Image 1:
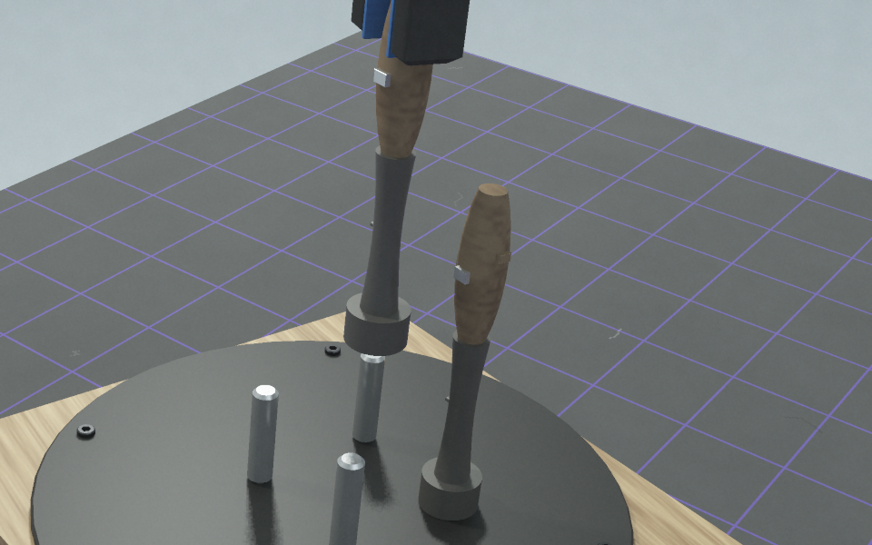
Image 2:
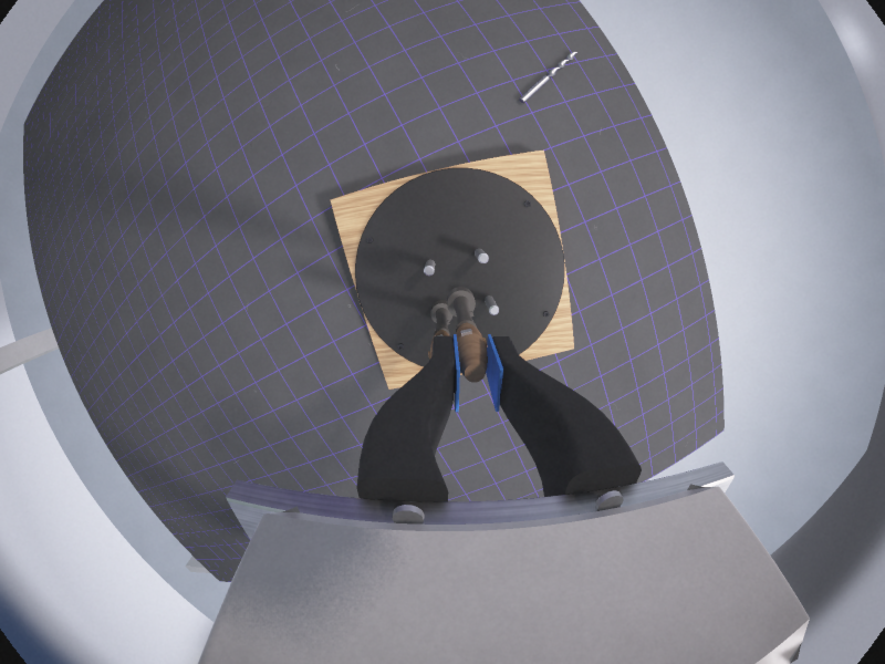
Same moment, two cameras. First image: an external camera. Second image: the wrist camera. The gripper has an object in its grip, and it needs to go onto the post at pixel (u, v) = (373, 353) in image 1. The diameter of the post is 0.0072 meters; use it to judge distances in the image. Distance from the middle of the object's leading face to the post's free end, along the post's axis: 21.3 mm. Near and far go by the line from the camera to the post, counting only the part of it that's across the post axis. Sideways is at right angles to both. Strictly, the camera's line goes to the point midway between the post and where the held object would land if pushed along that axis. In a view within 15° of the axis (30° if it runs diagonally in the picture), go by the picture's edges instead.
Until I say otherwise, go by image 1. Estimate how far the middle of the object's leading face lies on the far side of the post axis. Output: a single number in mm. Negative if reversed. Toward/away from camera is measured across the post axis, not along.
-28.8
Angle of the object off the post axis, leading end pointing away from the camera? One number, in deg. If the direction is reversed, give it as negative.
0.0
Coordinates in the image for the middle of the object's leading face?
[375, 340]
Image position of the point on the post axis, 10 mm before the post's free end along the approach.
[376, 323]
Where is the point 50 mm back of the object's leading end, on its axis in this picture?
[394, 167]
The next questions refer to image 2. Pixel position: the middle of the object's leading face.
[460, 299]
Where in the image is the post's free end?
[494, 310]
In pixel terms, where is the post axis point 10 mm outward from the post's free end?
[496, 315]
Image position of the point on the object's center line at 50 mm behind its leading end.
[465, 327]
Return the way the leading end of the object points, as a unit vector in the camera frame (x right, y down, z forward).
[0.00, -0.34, 0.94]
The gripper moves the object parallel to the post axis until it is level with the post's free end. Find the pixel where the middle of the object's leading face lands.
[458, 291]
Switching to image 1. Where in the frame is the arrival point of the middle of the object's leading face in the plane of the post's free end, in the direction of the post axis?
[367, 407]
